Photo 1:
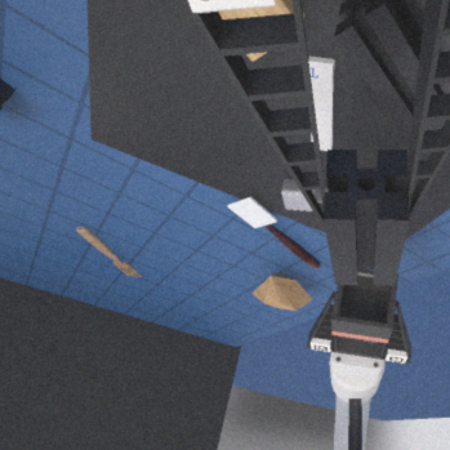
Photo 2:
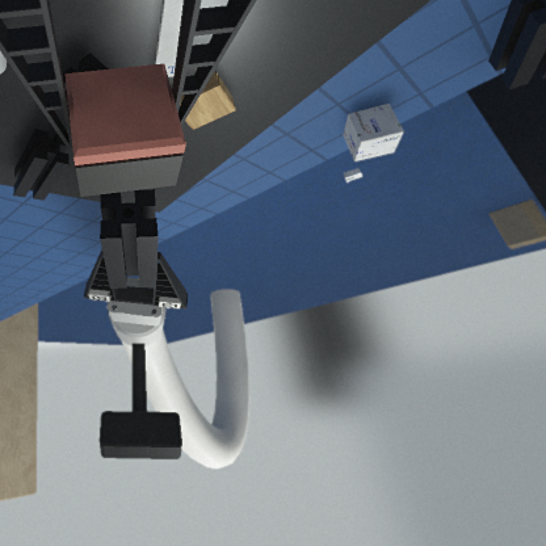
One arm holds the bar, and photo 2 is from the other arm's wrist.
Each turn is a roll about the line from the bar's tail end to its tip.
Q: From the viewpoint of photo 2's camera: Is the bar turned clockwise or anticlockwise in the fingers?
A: Anticlockwise
